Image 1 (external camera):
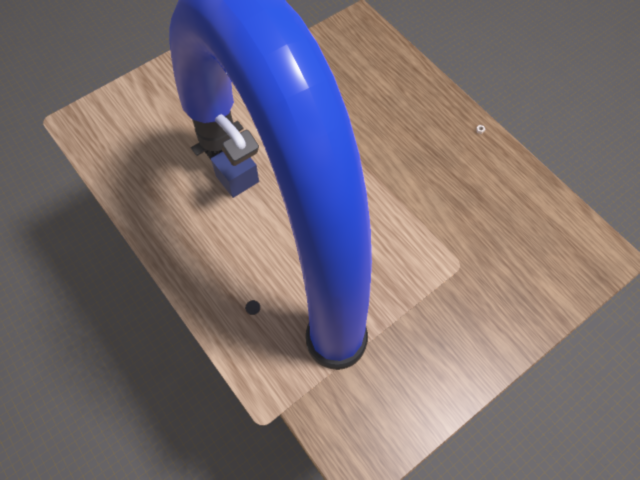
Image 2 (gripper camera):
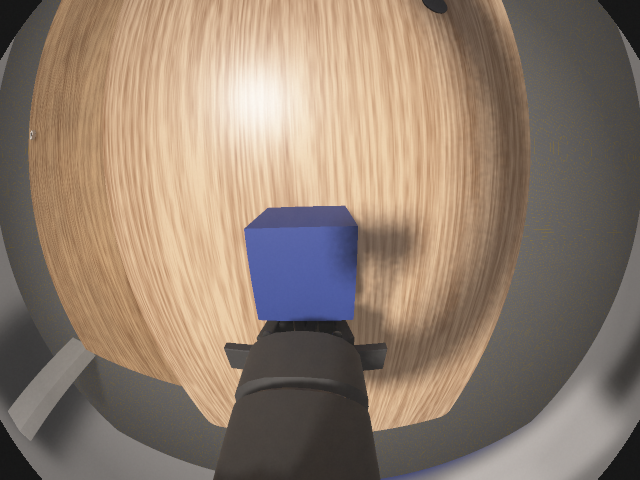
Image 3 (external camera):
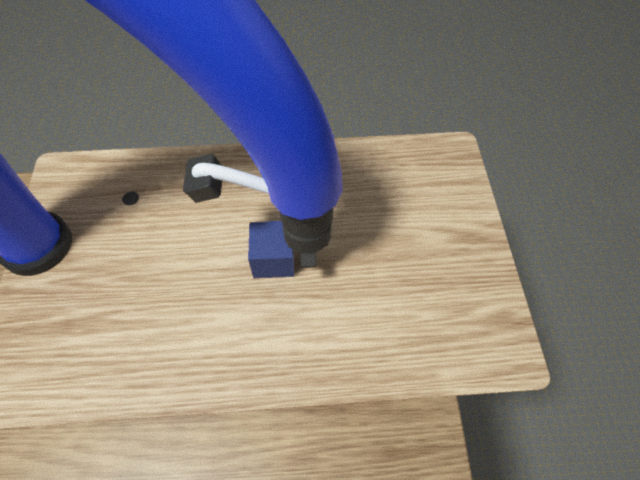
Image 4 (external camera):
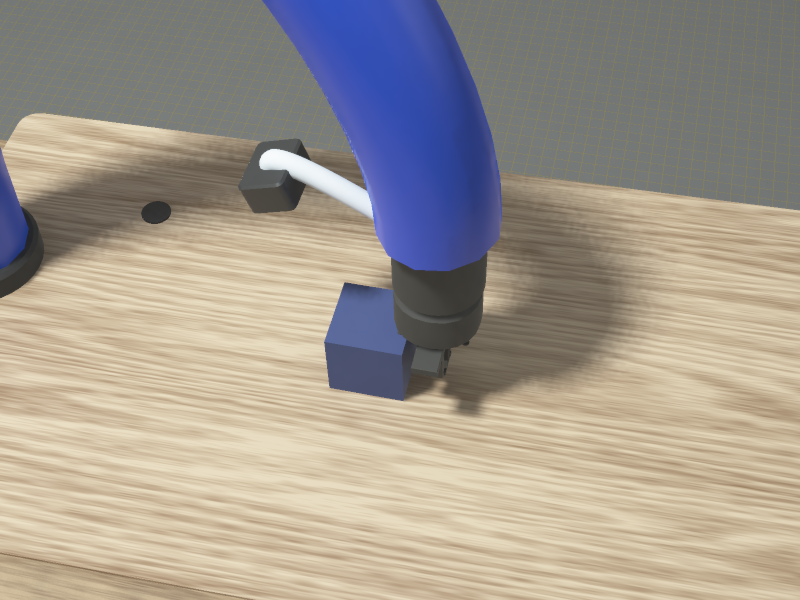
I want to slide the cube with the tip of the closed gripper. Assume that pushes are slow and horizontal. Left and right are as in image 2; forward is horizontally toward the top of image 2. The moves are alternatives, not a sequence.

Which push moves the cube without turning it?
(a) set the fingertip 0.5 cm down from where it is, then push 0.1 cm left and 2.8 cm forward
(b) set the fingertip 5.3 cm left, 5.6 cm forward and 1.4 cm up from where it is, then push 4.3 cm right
(a)

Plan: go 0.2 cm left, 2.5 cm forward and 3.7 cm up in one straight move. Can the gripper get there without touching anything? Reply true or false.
false

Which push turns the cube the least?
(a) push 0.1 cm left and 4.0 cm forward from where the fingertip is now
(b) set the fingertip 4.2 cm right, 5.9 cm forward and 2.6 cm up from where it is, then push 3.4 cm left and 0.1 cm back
(a)

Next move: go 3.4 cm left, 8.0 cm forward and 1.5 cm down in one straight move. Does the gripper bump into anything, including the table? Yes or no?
Yes

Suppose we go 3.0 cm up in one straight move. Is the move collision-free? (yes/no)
yes

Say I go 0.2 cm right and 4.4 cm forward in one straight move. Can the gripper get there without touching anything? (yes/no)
no
